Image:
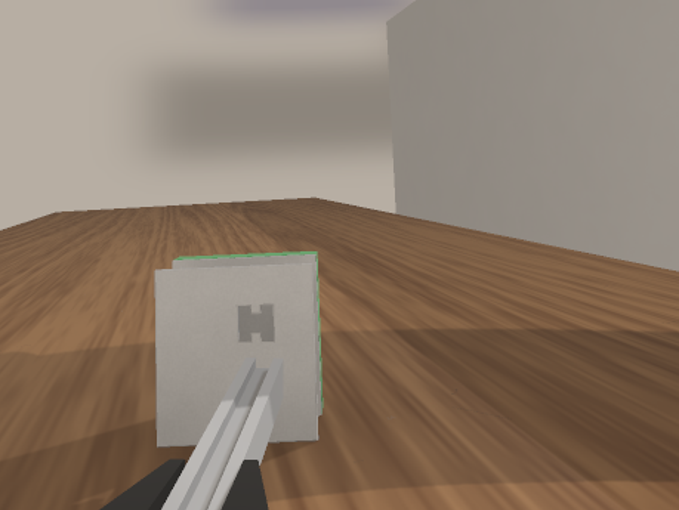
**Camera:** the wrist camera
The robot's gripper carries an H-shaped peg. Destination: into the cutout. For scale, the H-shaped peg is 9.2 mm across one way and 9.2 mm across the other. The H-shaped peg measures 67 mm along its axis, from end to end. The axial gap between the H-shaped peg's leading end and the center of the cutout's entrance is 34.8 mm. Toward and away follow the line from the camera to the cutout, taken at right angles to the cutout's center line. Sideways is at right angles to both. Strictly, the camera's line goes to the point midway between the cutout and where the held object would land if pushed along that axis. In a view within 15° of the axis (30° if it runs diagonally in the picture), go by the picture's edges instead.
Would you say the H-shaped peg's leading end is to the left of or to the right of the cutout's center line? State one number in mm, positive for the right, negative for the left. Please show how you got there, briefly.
Tip at (264, 376), cutout at (255, 324)
Gap along the axis ≈ 34.8 mm
Pushed straight in, it lands at (281, 337)
Its miss has a component of 28.9 px to the right
Scale that way ≈ 3.37 px/mm
Offset = 28.9 / 3.37 = 8.6 mm
Answer: 8.6
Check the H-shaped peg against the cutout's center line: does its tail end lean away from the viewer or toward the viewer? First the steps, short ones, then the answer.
If it were straight, the H-shaped peg would be seen about 19° from end-on
It's seen about 23° from end-on
Its tail end leans 23 - 19 = 4° away from the viewer, so its tip points toward the viewer
Answer: away
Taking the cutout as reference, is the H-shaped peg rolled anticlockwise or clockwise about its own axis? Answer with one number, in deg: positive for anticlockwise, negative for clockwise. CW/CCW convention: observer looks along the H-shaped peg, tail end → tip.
-3
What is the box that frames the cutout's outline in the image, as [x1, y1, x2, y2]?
[237, 305, 273, 342]
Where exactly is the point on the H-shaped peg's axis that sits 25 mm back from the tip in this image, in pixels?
(243, 425)
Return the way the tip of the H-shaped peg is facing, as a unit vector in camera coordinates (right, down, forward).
[0.04, 0.04, 1.00]
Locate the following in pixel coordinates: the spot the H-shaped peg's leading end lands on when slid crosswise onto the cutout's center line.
(233, 359)
